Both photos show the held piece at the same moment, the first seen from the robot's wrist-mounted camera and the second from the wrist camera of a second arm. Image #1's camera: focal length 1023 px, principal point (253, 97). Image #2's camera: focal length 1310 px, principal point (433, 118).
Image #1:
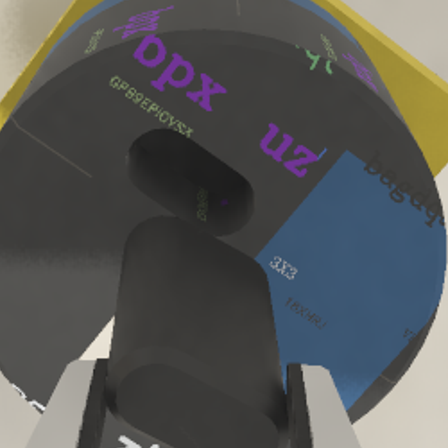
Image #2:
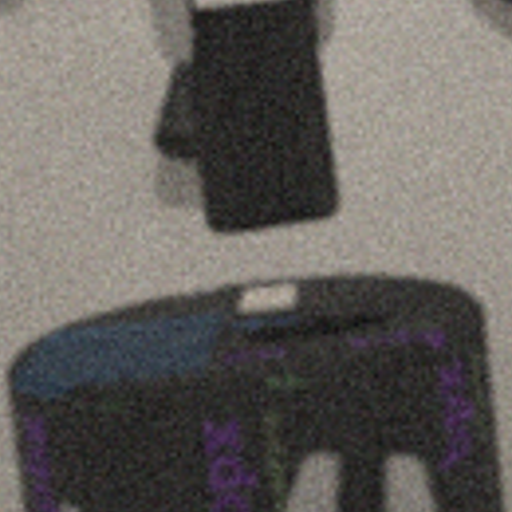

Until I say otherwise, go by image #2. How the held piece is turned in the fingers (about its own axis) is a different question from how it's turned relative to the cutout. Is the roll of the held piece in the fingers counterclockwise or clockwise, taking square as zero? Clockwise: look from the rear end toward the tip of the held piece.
Clockwise
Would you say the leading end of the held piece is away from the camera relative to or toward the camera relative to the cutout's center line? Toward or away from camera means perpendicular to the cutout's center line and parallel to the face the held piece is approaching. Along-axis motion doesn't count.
Away
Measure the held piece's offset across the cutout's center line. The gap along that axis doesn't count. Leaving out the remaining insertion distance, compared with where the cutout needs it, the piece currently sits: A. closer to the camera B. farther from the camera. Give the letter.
B
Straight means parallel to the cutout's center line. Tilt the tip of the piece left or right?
Left
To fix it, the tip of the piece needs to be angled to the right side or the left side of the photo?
It needs to be angled to the left side.
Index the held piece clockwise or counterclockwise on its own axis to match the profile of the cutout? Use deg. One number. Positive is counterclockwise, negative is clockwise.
-5
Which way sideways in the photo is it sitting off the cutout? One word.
left
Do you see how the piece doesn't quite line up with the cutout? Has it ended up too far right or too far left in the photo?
It's ended up too far left.
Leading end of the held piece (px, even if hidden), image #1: (197, 266)
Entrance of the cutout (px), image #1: (191, 183)
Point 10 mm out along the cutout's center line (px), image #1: (189, 213)
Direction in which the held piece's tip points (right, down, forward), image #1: [-0.06, -0.31, 0.95]
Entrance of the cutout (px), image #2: (314, 328)
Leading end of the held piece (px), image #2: (275, 224)
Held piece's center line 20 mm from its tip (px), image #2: (255, 82)
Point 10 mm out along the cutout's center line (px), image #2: (306, 257)
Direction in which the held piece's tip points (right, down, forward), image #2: [0.13, 0.99, 0.07]
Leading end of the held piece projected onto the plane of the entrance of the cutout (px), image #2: (286, 326)
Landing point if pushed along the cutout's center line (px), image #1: (199, 218)
